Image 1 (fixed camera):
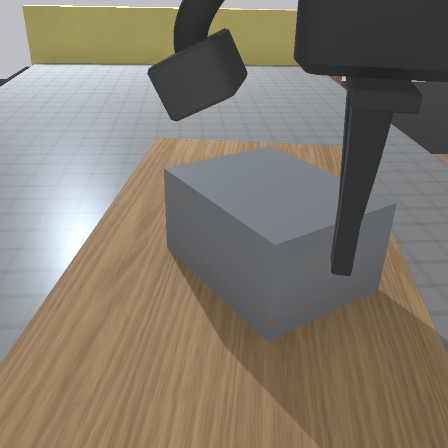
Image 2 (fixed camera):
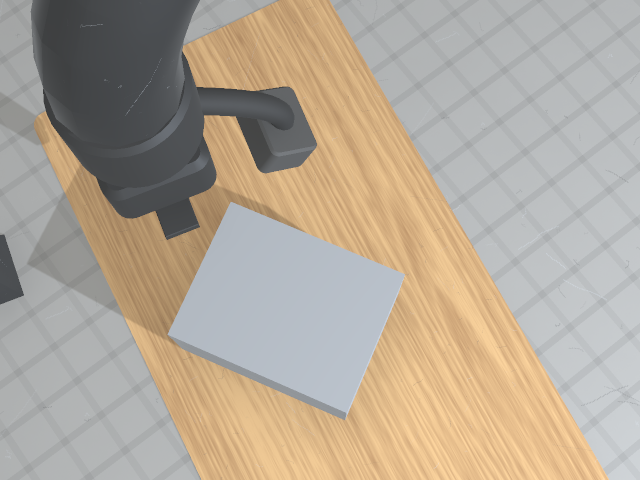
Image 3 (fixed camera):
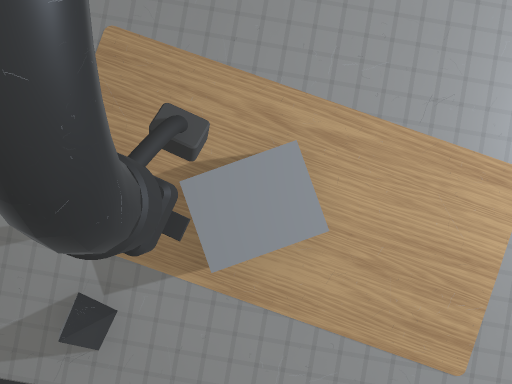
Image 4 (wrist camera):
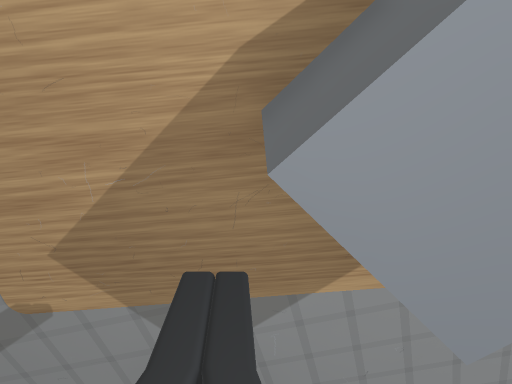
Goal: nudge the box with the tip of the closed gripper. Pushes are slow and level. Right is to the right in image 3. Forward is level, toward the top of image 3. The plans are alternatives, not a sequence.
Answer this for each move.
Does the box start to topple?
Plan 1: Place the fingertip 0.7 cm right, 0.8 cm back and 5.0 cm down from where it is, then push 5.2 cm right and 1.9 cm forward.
No
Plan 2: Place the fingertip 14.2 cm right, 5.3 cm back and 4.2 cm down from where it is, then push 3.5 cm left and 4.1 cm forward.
No
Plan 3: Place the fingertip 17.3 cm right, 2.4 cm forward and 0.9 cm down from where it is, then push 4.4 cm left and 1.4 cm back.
No
